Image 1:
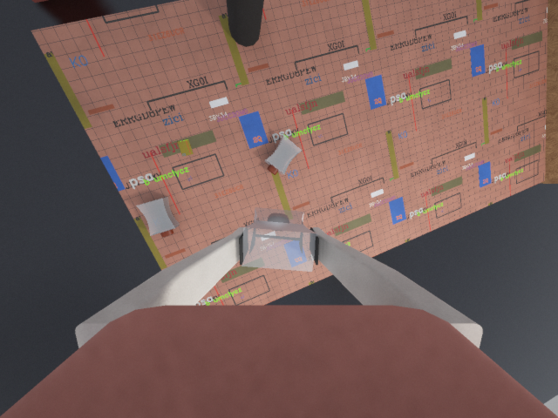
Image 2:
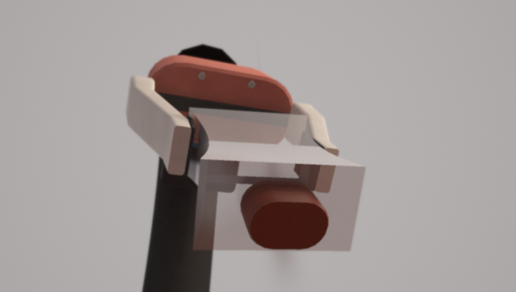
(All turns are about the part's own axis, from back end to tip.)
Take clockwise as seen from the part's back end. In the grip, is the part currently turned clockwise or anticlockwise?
clockwise
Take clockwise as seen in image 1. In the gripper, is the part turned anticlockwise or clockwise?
clockwise
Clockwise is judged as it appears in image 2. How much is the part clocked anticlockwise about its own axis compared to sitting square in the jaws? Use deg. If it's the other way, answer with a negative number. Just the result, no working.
5
